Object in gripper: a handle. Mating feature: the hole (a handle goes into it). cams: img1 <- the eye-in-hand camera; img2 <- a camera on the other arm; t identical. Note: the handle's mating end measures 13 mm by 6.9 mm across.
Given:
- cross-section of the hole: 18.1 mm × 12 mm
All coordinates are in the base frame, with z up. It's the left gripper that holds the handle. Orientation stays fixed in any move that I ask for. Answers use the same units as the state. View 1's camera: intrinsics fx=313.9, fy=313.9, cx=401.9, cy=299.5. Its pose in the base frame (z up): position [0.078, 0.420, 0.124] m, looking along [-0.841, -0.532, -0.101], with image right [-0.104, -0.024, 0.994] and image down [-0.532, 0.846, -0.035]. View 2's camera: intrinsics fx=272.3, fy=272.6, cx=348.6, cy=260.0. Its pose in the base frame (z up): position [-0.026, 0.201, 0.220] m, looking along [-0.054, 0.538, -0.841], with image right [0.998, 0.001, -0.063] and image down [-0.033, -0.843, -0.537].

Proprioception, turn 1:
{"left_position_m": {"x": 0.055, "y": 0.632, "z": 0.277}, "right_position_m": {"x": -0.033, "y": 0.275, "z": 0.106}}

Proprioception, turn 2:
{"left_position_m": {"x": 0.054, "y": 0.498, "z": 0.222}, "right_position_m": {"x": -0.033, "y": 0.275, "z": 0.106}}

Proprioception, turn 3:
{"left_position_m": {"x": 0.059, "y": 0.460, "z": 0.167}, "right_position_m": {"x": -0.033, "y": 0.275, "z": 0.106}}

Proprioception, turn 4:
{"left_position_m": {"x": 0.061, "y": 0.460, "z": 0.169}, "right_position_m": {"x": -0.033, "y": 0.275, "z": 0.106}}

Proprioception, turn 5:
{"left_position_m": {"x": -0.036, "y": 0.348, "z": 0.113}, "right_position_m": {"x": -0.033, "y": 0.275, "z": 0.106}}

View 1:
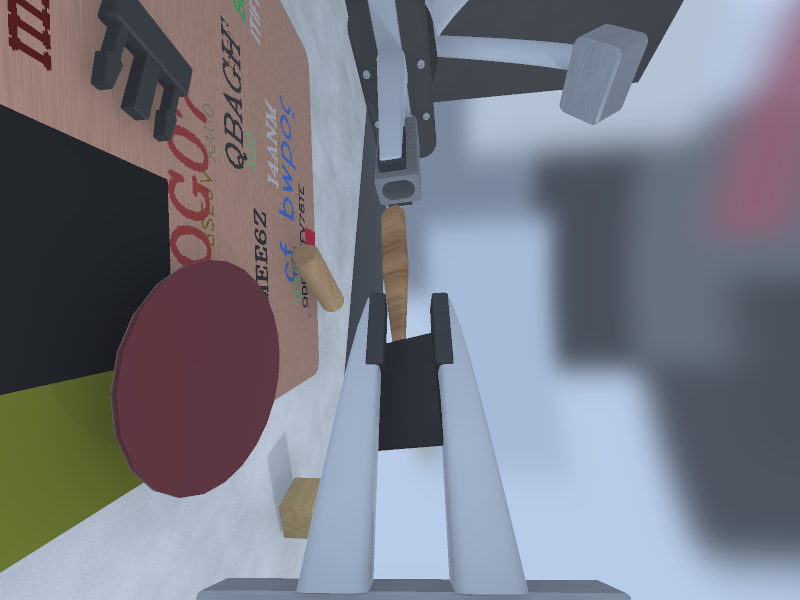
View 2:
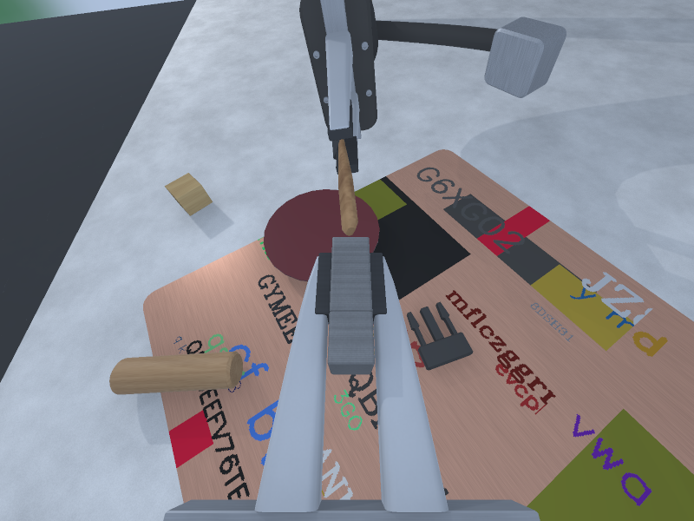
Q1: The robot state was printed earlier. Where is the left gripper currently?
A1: {"x": -0.036, "y": 0.348, "z": 0.113}

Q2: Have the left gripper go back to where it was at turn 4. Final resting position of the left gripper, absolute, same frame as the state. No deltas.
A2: {"x": 0.061, "y": 0.460, "z": 0.169}

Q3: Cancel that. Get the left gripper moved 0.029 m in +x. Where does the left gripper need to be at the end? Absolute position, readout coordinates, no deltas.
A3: {"x": -0.007, "y": 0.348, "z": 0.113}
